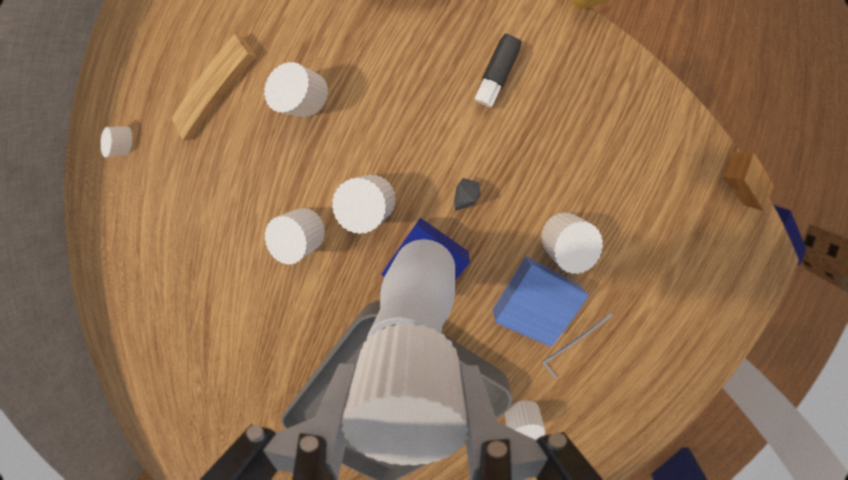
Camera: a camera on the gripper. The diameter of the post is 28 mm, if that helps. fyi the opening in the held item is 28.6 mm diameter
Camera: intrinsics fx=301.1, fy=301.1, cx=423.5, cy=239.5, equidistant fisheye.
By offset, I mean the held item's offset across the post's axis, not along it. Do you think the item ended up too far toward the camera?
Yes
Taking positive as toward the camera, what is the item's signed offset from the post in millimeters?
+3.5 mm
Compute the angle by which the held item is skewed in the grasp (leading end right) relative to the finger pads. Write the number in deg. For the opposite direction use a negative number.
0
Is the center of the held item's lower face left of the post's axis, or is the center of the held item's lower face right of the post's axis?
Right
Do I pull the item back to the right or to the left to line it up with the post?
left
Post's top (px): [402, 349]
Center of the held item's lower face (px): [408, 363]
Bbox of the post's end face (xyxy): [367, 319, 438, 376]
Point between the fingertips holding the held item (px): [408, 377]
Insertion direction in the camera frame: [0.10, -0.27, 0.96]
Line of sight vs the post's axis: 38°
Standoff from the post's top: 10.9 mm
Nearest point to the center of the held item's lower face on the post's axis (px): [397, 368]
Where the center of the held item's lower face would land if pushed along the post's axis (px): [413, 344]
